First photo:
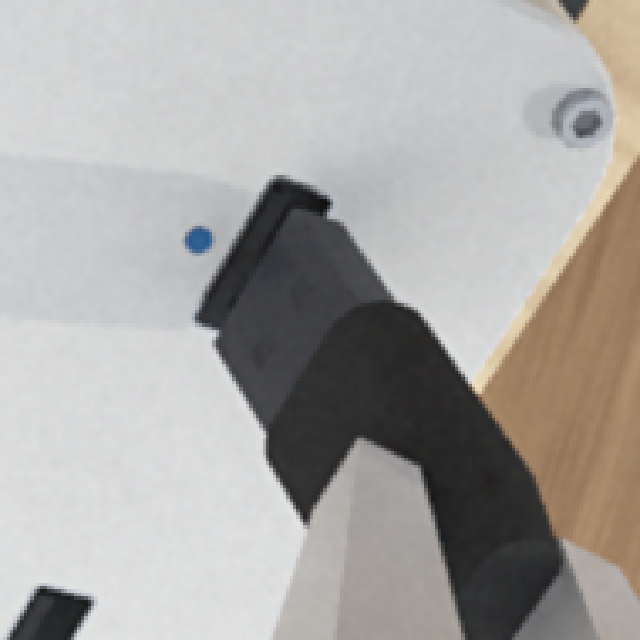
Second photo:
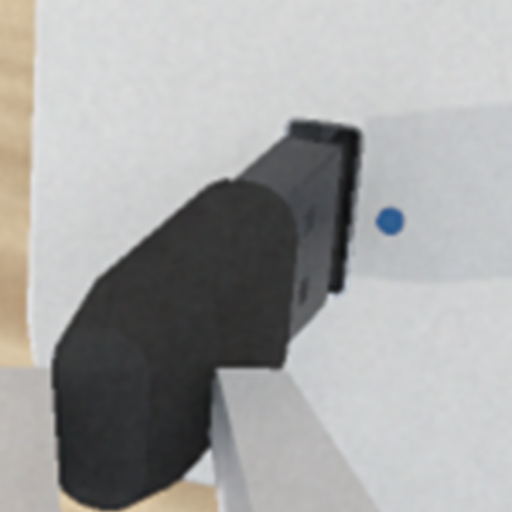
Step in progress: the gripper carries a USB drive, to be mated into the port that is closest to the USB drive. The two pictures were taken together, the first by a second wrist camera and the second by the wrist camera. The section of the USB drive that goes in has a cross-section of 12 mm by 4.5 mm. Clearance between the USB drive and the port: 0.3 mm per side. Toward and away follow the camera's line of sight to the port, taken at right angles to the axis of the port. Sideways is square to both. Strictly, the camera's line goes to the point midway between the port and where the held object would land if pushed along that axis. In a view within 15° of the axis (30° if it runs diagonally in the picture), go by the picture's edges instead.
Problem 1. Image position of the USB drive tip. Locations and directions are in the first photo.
(275, 282)
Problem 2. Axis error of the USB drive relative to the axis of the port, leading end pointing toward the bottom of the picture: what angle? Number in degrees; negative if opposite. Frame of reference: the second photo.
0
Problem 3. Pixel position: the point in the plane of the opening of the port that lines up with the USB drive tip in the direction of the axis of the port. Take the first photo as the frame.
(265, 262)
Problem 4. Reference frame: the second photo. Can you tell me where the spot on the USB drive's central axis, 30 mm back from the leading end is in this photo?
(131, 387)
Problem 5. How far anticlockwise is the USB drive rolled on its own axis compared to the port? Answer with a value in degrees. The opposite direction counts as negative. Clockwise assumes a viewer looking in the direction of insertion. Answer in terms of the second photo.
0
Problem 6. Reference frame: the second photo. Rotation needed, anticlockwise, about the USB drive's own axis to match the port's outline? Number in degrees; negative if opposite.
0
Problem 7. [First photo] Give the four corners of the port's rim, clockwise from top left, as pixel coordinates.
(275, 176), (335, 199), (250, 341), (190, 321)
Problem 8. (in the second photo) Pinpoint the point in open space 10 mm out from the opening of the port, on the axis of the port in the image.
(283, 261)
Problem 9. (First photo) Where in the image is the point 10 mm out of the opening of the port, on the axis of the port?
(301, 340)
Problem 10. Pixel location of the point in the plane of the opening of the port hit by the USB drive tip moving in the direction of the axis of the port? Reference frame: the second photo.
(313, 208)
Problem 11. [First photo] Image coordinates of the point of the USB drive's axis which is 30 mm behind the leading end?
(454, 562)
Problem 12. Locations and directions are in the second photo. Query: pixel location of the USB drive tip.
(304, 221)
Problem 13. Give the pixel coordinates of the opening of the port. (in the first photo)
(262, 261)
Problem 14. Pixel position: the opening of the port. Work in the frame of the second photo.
(316, 209)
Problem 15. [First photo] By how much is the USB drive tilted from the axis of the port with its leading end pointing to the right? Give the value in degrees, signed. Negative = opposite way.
-4
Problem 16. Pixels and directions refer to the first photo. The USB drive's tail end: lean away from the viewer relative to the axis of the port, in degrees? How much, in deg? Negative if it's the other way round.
6
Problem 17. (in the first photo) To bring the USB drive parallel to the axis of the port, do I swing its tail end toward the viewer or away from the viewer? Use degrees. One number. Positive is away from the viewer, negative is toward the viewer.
-6
